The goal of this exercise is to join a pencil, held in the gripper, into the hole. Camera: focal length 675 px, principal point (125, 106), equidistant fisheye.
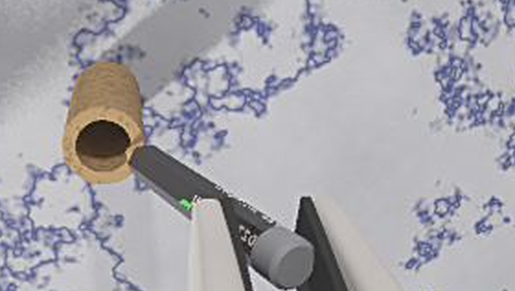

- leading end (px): (127, 149)
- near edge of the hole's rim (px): (103, 119)
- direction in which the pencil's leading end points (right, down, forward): [-0.35, -0.19, 0.92]
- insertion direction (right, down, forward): [-0.01, -0.31, 0.95]
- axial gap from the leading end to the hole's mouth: 1.0 mm
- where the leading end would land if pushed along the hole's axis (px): (127, 147)
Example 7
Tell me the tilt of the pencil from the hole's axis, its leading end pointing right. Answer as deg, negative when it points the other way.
-19.6
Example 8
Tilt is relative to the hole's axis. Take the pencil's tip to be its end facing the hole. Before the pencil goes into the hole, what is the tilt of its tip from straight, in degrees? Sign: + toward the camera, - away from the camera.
-6.9°
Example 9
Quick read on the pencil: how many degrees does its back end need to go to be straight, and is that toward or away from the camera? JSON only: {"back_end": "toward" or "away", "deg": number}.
{"back_end": "away", "deg": 6.9}
